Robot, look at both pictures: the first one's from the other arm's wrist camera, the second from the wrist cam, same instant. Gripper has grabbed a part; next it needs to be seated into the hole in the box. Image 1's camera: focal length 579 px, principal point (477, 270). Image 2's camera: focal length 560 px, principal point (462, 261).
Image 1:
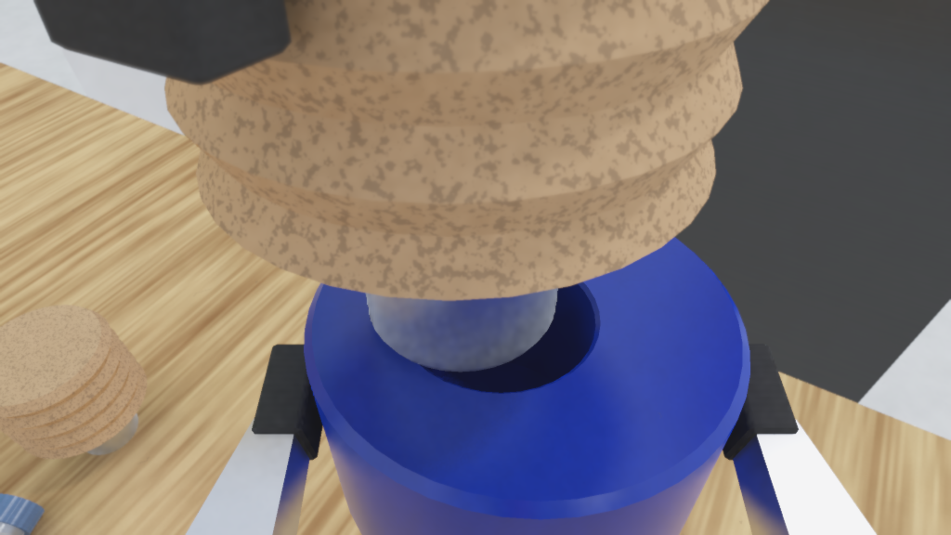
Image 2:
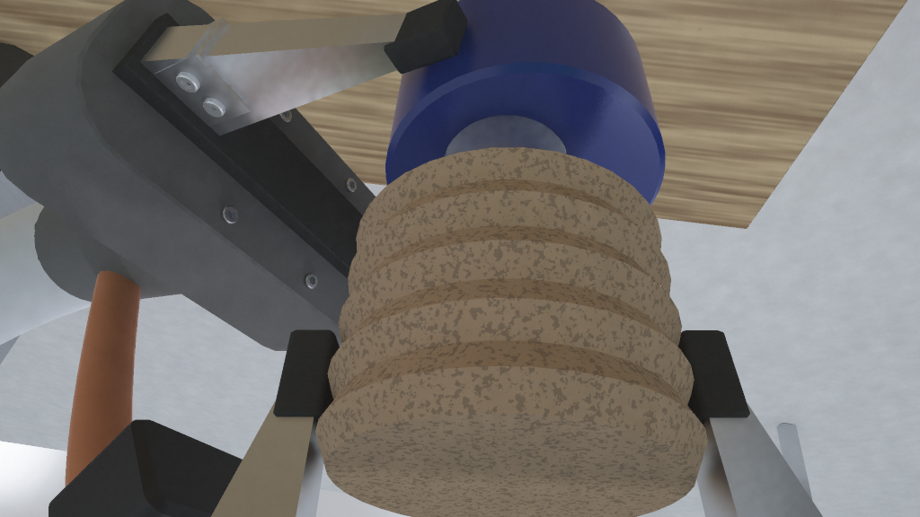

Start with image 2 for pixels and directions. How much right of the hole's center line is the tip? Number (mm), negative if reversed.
-0.7
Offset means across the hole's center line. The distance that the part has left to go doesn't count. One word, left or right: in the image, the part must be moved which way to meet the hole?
right
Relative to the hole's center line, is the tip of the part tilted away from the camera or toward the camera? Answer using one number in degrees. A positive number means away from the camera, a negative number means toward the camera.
0
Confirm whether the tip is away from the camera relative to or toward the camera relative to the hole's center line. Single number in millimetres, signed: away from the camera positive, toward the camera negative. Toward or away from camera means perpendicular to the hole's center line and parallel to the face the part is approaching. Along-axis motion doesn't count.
-5.4
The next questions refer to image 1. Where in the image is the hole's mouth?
(498, 311)
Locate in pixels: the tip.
(462, 302)
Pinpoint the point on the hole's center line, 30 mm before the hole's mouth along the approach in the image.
(504, 117)
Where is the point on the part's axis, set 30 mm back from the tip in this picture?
(457, 109)
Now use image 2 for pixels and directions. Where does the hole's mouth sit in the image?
(508, 179)
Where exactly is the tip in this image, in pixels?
(505, 162)
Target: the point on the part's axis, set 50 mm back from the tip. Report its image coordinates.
(506, 369)
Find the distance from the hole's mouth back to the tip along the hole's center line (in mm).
0.1 mm
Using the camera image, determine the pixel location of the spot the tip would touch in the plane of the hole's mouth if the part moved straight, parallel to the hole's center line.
(505, 162)
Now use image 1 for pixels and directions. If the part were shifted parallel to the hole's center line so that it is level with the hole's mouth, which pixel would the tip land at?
(462, 303)
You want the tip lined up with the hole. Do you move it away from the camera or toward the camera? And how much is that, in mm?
Toward, 1.6 mm
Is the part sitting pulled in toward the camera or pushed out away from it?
Pushed out away from the camera, 1.6 mm.
